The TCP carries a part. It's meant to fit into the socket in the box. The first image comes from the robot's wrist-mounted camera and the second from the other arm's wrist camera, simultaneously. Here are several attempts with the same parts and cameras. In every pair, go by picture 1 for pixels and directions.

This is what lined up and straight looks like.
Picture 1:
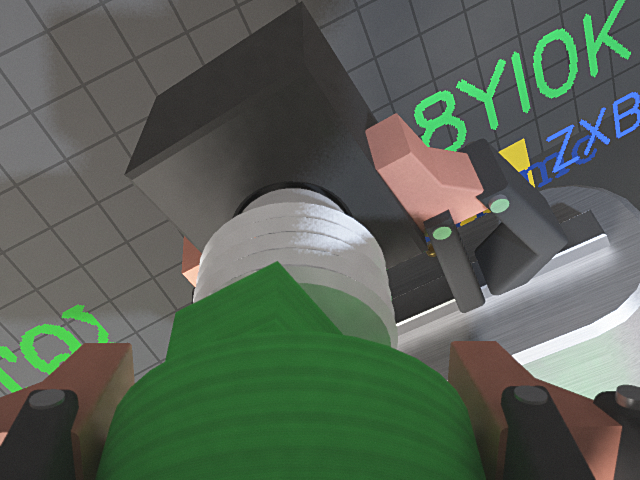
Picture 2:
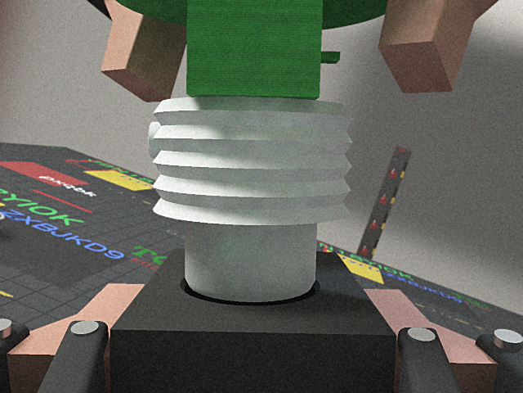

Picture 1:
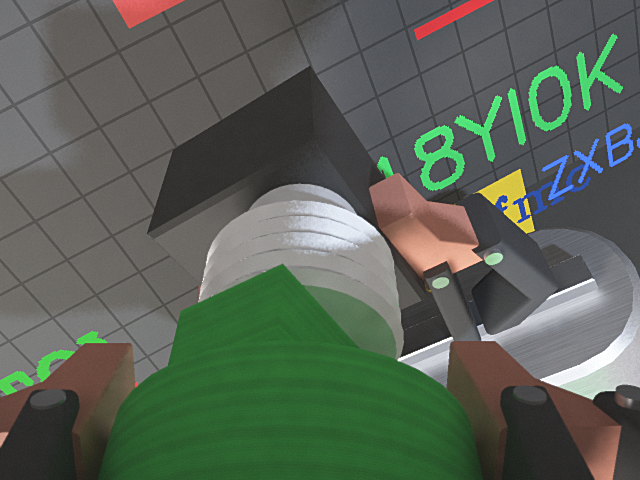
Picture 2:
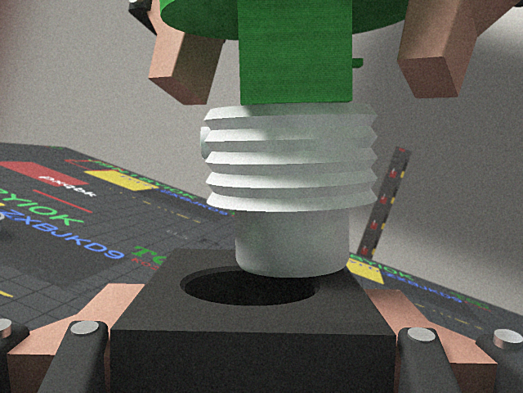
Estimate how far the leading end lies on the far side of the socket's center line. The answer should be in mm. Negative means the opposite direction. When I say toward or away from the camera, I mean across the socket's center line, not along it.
-19

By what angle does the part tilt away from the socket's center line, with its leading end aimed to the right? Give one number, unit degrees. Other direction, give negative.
2

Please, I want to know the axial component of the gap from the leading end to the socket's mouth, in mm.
1 mm
